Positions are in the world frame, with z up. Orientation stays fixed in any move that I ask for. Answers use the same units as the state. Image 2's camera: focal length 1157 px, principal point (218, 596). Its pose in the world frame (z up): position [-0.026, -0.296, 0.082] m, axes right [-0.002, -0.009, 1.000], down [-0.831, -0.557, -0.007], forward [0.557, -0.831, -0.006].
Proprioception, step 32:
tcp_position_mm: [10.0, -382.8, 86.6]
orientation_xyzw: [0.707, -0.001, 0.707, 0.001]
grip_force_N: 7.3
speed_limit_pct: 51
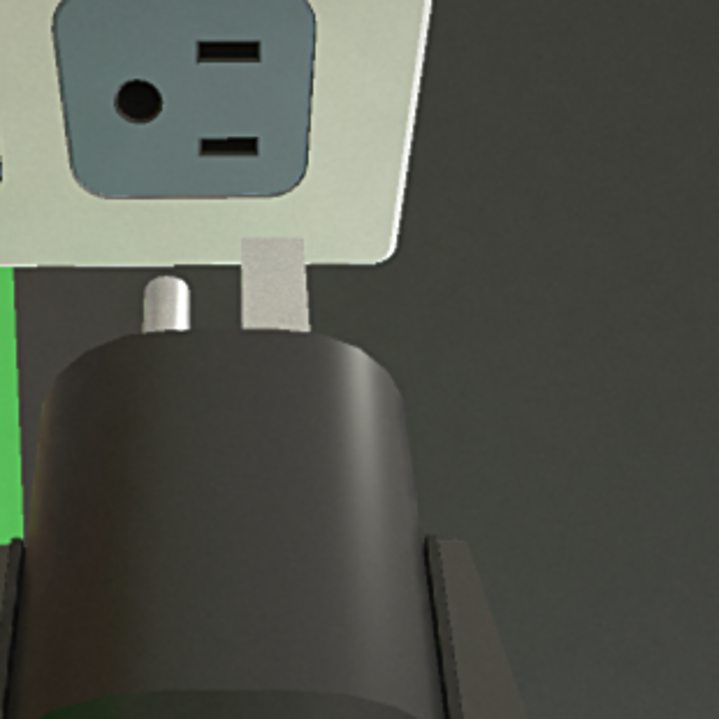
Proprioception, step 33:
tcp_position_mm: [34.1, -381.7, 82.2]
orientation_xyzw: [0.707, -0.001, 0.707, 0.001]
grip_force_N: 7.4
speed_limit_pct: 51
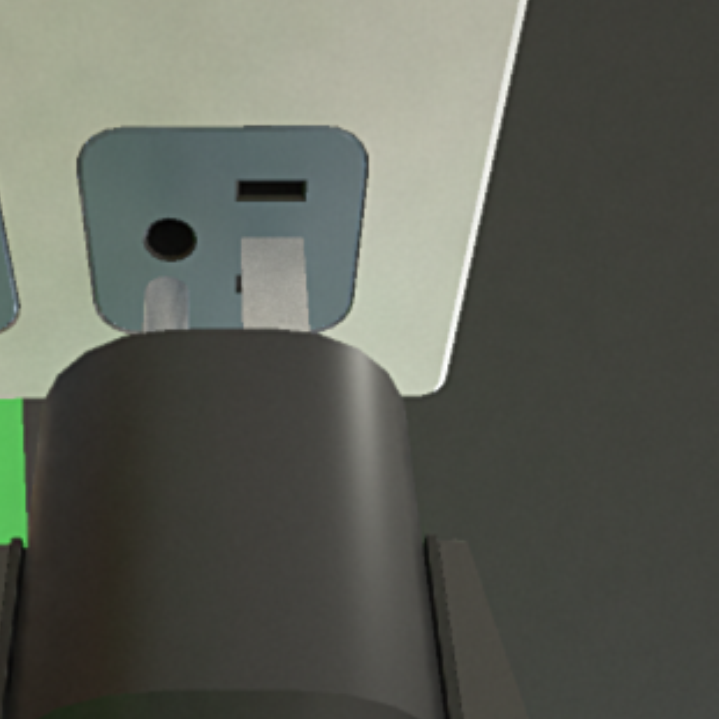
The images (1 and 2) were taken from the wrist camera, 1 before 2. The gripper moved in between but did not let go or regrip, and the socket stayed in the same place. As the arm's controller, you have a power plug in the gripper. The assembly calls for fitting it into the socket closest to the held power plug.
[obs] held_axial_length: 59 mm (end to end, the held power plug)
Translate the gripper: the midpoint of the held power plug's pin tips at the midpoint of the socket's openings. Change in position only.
[8.0, 0.1, 0.1]
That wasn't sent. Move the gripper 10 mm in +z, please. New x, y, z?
[34.1, -381.7, 92.2]
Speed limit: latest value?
51%
